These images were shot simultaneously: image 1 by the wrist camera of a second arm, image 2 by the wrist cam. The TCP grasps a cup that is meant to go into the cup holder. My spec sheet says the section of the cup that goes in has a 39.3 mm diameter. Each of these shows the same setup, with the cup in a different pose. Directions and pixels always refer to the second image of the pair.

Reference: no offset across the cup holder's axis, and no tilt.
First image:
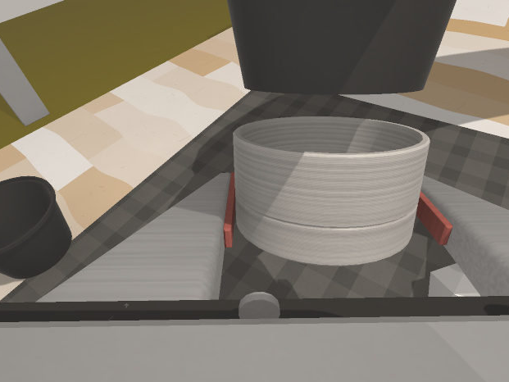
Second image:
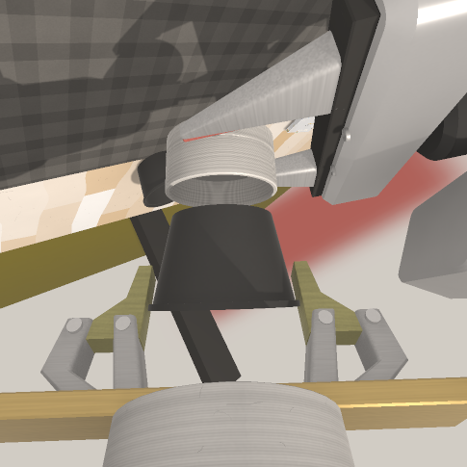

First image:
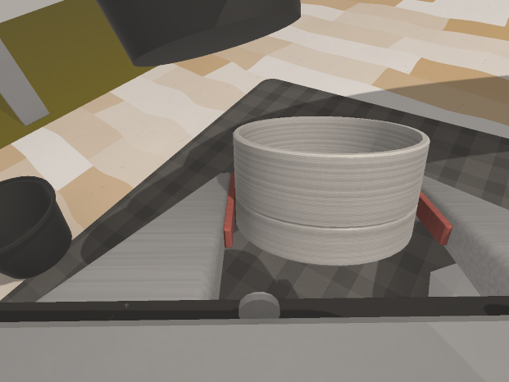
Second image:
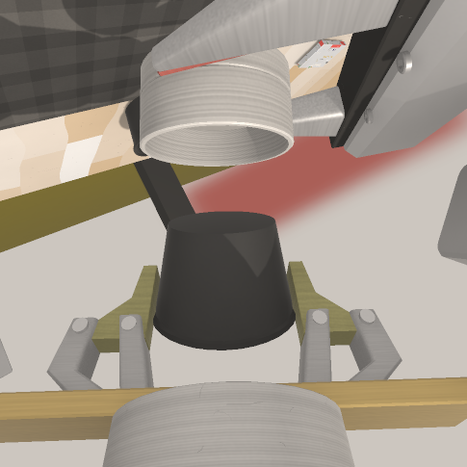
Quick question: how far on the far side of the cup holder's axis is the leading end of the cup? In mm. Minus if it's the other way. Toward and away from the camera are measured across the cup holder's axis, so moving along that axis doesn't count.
+26
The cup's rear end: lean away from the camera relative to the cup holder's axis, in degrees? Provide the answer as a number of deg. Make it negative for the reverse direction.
+15
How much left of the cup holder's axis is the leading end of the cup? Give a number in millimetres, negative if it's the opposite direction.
-1
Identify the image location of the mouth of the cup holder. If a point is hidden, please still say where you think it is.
(217, 149)
